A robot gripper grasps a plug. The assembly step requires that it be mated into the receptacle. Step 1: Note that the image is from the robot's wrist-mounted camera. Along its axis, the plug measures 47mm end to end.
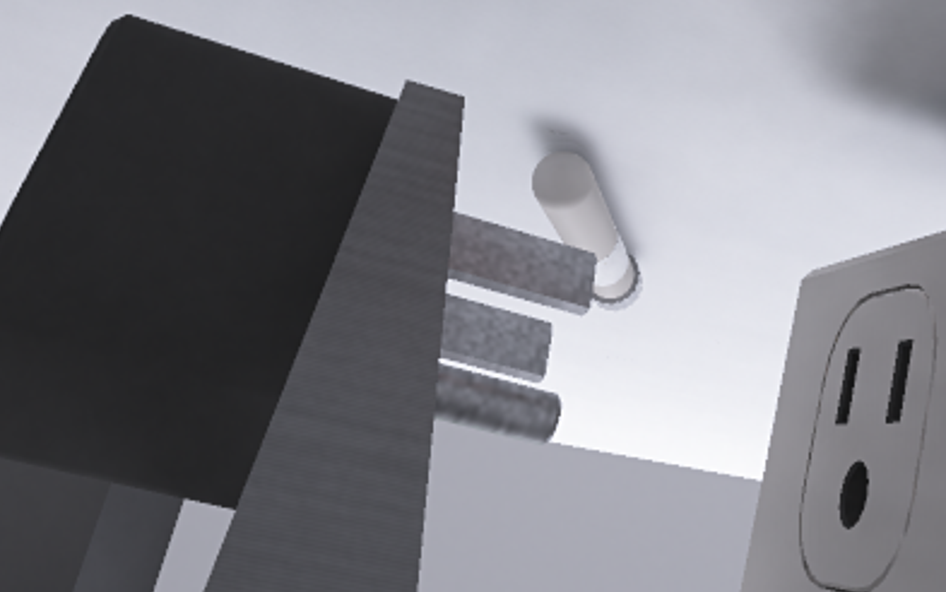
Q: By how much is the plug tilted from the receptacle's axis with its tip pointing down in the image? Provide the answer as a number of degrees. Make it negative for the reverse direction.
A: 1

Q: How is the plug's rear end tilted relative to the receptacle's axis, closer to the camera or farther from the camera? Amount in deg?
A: closer, 1°

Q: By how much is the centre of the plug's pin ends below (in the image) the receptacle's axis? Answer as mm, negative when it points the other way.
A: 0.4

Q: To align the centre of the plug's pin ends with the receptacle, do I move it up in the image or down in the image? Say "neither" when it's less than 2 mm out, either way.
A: neither

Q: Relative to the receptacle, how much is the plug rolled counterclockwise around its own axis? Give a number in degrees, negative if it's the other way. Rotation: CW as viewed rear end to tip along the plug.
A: 28
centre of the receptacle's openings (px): (863, 434)
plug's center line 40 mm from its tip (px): (125, 247)
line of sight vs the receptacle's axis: 67°
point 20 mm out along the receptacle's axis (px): (679, 389)
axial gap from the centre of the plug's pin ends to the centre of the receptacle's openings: 31.7 mm
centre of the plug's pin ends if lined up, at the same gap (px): (564, 361)
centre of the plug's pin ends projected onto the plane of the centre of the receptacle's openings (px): (862, 438)
